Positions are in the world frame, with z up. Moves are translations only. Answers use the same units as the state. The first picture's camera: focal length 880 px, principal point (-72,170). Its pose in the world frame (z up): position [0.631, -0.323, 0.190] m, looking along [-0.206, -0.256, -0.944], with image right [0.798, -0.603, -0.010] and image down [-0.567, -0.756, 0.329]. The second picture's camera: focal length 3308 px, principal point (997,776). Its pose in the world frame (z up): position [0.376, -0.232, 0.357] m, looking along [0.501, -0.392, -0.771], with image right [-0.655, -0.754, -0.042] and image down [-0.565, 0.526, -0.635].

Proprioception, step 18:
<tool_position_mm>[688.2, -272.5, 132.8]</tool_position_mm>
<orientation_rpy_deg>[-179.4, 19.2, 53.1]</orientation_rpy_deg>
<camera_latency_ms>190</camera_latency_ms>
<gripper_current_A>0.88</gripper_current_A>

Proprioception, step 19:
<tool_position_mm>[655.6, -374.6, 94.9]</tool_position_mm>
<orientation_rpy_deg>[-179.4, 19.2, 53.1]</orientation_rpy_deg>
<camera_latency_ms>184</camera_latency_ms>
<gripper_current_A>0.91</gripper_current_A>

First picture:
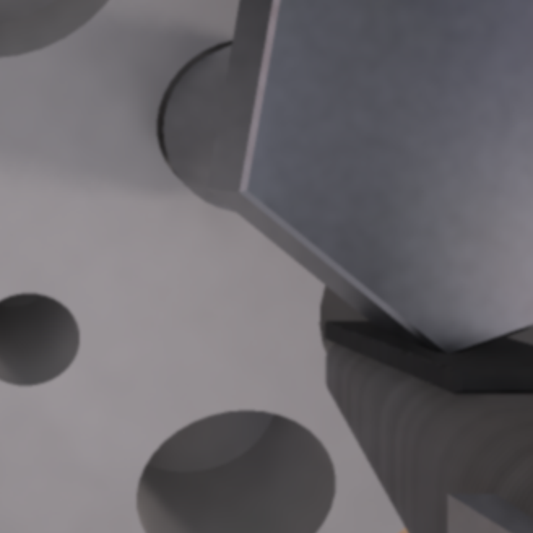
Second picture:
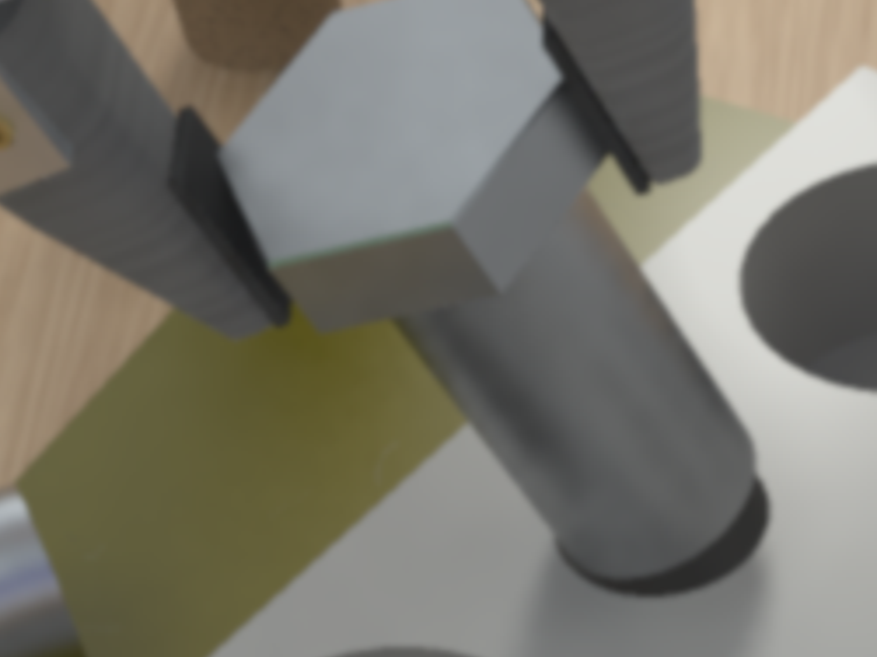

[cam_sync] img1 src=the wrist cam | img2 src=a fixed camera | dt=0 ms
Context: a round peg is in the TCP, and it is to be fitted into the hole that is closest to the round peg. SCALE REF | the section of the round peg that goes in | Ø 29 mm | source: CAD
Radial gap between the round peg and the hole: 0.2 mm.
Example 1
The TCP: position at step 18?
[688.2, -272.5, 132.8]

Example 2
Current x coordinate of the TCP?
655.6 mm

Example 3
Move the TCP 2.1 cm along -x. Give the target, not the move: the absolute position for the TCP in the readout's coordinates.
[634.6, -374.6, 94.9]
